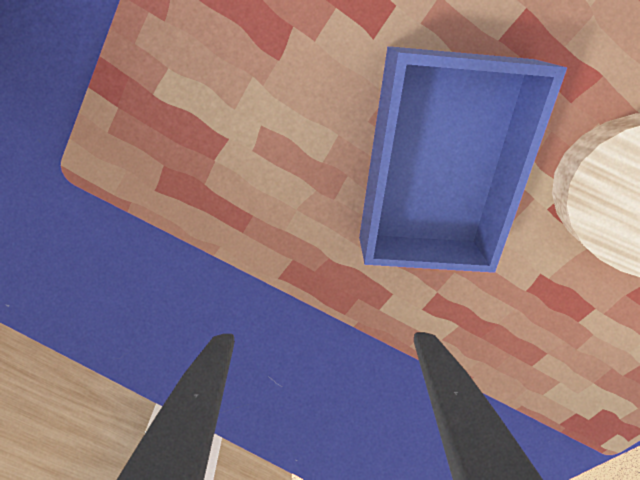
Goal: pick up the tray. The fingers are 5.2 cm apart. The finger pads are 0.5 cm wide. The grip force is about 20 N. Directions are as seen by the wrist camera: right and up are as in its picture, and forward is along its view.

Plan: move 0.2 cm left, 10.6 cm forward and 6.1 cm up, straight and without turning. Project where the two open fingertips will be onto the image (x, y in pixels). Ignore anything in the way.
[271, 180] and [366, 180]

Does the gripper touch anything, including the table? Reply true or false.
true
